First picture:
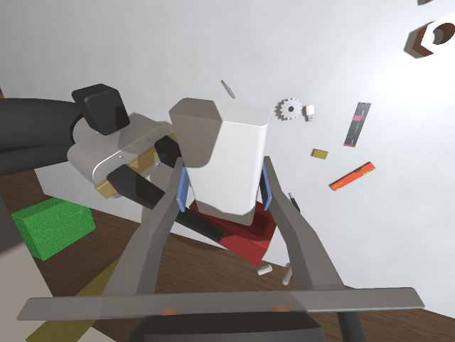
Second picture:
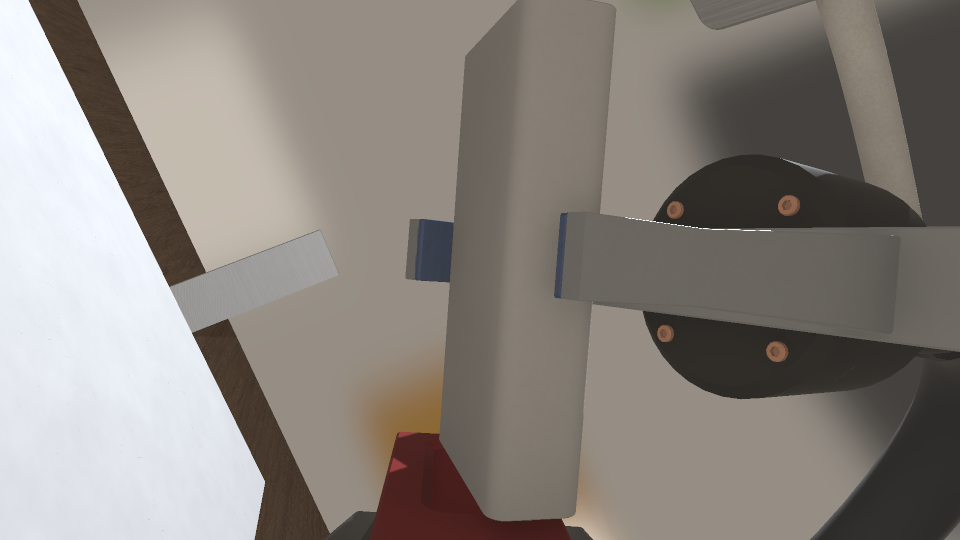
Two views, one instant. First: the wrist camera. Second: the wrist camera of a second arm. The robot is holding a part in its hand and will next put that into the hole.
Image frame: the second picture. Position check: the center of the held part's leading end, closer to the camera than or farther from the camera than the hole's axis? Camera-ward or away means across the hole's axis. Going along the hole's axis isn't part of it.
closer

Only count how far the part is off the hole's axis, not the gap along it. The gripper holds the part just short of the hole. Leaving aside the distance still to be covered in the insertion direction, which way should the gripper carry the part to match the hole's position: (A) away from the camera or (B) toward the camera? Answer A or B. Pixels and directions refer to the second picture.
A

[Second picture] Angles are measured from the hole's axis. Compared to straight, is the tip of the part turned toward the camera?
No

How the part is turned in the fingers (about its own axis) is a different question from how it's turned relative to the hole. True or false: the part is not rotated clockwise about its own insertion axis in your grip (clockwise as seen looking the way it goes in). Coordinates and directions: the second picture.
False

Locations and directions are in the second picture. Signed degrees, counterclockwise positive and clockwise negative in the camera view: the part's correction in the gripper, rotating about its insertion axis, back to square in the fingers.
19°

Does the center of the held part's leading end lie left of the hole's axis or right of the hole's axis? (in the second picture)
right

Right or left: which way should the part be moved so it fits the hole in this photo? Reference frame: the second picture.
left

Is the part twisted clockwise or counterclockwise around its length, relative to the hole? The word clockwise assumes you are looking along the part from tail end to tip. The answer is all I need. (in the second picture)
counterclockwise

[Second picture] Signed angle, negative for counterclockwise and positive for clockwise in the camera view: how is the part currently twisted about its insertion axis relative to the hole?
-12°

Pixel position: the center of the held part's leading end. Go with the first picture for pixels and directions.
(226, 210)

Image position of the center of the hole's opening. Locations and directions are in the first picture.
(240, 213)

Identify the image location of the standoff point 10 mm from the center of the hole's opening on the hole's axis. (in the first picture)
(241, 207)

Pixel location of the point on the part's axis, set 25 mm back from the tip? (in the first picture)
(225, 192)

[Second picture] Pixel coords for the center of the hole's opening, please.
(472, 470)

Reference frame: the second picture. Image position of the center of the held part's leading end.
(498, 470)

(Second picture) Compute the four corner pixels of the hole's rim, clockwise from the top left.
(433, 439), (502, 443), (526, 512), (430, 508)

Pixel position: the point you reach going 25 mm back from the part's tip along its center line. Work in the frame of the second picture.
(507, 352)

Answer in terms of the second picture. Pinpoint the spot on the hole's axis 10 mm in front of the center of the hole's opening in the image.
(475, 426)

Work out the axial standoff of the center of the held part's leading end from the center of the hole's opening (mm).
3.7

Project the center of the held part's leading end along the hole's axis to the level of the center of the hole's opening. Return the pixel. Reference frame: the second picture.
(497, 488)

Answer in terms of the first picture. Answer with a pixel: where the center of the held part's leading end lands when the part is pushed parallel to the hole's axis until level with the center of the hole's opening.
(226, 212)
